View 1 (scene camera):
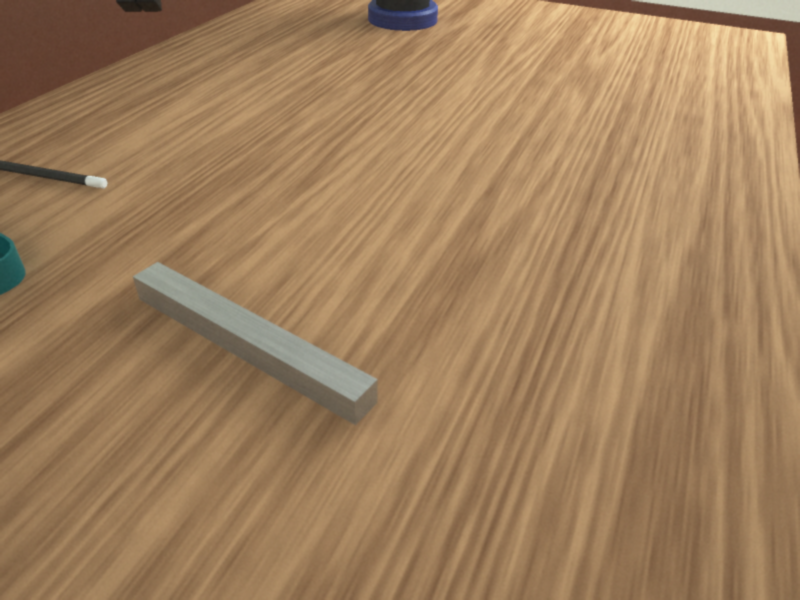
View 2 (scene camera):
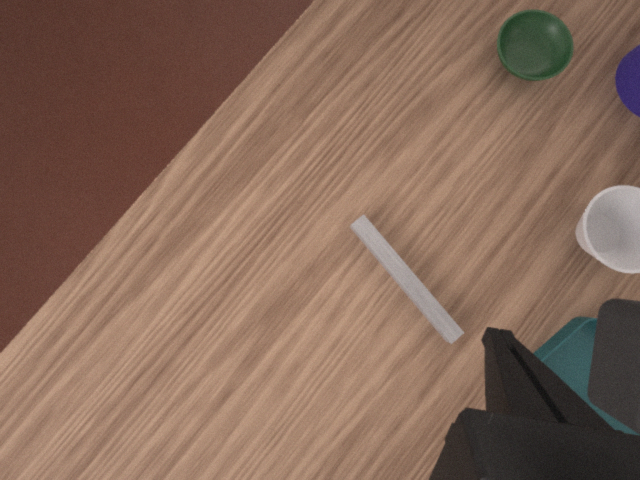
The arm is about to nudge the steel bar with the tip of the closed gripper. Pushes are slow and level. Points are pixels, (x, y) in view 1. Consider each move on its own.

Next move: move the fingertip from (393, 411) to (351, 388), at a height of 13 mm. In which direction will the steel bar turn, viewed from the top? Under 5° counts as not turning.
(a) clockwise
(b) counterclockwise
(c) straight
c

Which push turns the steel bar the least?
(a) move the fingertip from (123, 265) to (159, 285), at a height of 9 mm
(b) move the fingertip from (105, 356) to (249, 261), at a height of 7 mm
(a)

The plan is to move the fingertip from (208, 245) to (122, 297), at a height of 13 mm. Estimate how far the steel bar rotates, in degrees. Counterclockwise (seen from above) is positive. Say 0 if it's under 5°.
20

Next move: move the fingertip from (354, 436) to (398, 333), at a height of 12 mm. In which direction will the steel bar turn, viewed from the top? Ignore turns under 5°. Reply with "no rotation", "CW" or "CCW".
CCW

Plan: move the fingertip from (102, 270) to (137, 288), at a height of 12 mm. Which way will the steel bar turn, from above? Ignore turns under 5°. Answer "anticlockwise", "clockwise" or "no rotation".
no rotation

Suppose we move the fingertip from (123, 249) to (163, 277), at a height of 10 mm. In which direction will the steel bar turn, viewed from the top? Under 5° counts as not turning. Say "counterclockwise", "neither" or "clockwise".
neither
